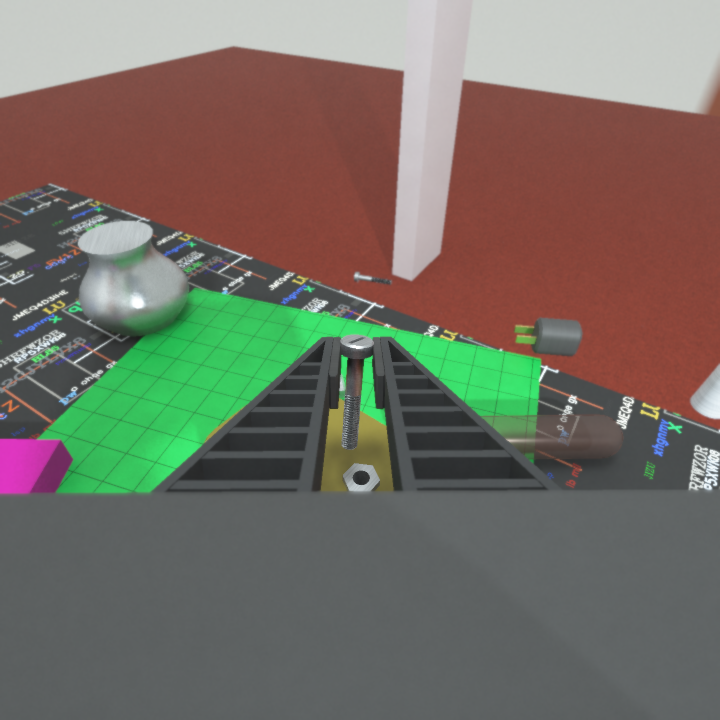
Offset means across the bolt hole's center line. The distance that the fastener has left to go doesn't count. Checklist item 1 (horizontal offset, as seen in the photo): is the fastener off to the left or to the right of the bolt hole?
Left

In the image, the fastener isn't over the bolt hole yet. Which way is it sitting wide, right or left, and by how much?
Left, 3.8 mm

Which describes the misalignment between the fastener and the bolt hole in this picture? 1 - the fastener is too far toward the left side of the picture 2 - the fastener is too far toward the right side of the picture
1

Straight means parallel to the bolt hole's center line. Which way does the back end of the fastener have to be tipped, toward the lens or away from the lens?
Toward the lens

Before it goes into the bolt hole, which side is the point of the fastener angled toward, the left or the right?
It's angled toward the left.
